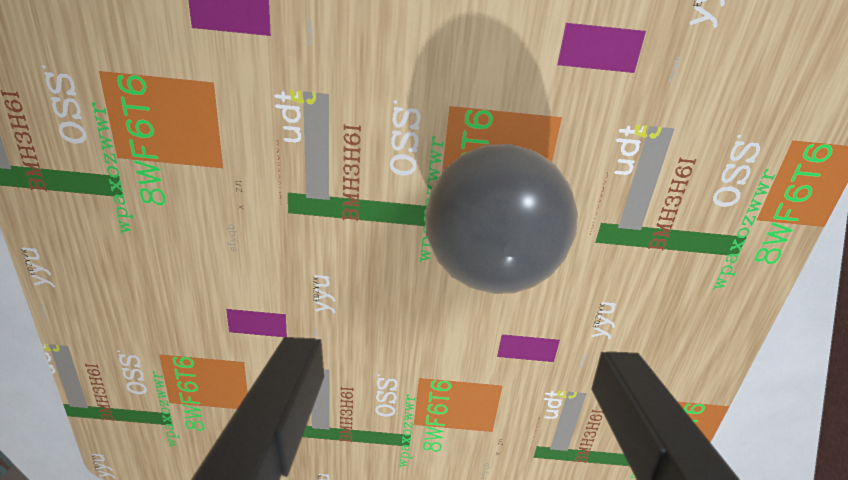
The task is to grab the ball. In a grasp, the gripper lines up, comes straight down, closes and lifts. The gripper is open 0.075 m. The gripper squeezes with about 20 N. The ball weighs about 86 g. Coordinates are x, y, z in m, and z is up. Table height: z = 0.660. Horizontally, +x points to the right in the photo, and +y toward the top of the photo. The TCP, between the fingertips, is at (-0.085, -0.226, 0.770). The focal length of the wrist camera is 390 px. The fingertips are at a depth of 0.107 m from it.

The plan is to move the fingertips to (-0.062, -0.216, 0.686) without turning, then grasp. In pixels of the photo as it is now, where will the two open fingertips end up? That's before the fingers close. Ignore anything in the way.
(418, 220) and (580, 227)

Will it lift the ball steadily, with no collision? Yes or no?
Yes

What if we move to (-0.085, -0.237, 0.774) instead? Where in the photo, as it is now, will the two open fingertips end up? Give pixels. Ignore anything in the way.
(322, 402) and (595, 414)

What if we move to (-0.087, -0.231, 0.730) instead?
(349, 299) and (548, 307)
